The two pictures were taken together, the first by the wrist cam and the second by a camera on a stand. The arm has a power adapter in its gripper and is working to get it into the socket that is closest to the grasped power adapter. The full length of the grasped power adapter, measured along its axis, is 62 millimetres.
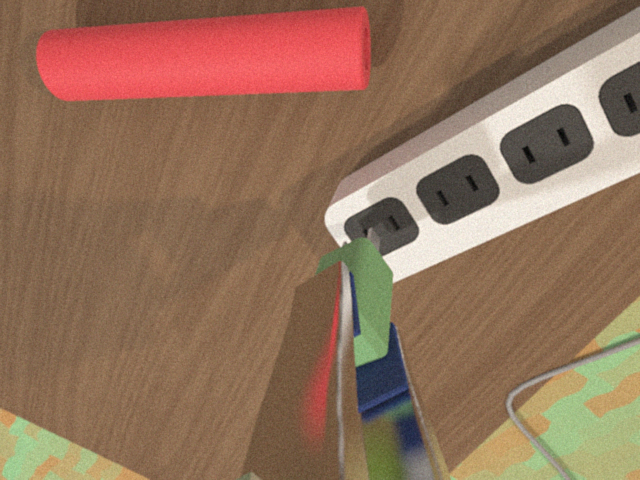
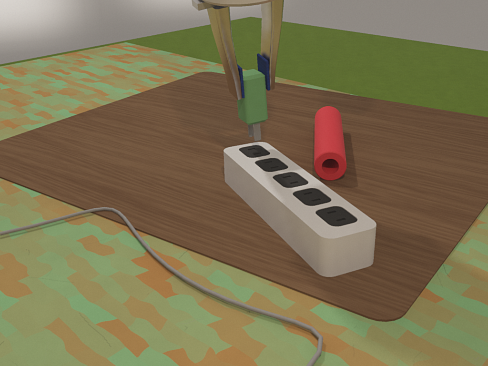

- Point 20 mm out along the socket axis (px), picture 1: [375, 252]
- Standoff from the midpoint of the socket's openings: 9.9 mm
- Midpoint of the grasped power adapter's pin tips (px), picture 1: [361, 240]
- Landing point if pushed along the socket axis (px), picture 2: [255, 148]
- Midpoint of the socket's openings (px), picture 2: [254, 151]
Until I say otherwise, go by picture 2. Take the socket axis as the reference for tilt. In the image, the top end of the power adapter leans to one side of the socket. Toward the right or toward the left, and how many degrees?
Toward the left, 3°
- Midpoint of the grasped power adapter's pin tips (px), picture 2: [254, 138]
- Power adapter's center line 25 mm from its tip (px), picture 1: [354, 276]
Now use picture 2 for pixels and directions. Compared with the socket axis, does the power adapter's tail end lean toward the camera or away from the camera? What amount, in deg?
Toward, 1°
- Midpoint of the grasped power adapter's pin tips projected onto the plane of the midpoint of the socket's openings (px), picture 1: [364, 229]
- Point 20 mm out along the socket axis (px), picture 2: [254, 130]
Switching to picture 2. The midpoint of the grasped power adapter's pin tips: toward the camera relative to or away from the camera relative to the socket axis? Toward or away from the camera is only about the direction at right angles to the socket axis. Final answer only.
Away
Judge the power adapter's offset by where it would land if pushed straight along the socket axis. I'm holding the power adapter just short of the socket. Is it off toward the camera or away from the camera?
It's off away from the camera.
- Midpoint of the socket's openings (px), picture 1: [381, 229]
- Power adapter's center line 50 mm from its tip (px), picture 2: [250, 86]
